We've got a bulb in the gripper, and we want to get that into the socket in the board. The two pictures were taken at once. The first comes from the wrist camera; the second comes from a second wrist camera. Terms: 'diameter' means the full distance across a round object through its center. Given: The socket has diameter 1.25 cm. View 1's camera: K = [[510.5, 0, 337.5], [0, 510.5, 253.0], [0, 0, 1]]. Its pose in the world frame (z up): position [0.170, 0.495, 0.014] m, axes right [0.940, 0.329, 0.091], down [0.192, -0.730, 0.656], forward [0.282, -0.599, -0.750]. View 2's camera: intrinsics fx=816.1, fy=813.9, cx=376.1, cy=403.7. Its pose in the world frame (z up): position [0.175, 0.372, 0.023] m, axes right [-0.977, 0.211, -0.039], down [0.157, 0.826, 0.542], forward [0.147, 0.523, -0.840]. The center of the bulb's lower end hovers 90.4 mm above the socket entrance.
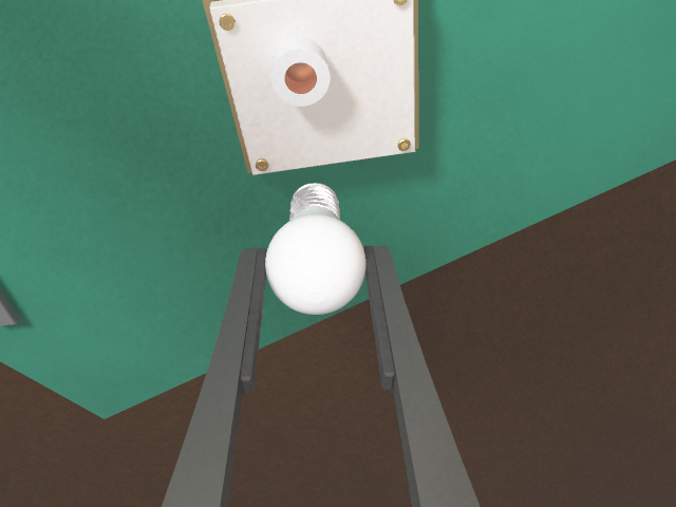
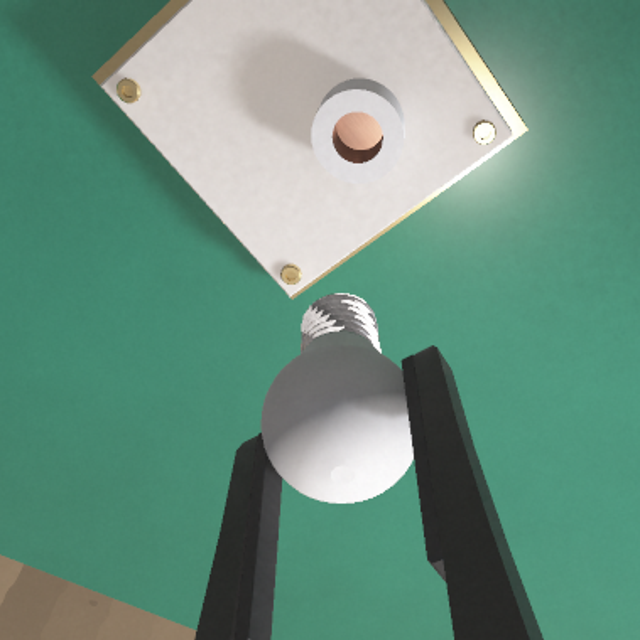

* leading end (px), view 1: [314, 202]
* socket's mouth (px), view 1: [300, 78]
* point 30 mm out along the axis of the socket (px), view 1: [304, 113]
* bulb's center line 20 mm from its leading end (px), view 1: [315, 249]
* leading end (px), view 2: [339, 325]
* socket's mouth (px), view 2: [357, 138]
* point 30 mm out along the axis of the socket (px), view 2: [349, 175]
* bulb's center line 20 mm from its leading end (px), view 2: [341, 400]
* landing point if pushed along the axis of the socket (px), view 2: [367, 157]
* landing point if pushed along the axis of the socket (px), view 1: [301, 64]

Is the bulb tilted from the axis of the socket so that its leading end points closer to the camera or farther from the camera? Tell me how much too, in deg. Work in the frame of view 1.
5 deg farther

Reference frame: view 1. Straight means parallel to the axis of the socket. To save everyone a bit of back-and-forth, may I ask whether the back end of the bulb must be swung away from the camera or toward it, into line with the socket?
Away

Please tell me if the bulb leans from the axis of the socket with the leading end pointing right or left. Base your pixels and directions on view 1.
right

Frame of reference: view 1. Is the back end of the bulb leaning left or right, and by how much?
Left, 2°

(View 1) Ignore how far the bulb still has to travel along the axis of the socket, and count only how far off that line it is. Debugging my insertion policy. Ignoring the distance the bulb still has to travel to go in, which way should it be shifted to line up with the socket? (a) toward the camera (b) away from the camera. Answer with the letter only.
b

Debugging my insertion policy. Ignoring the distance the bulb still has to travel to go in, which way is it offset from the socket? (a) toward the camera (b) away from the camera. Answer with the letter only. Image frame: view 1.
a

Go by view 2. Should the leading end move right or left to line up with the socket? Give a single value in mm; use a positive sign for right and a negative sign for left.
-3

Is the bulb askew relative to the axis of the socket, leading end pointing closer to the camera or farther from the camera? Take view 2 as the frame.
closer

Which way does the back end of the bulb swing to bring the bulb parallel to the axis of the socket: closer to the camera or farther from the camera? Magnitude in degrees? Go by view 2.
2 deg closer

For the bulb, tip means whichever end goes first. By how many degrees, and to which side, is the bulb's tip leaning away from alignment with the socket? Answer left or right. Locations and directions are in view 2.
5 degrees, left

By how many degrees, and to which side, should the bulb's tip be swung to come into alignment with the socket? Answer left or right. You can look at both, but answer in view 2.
5 degrees, right
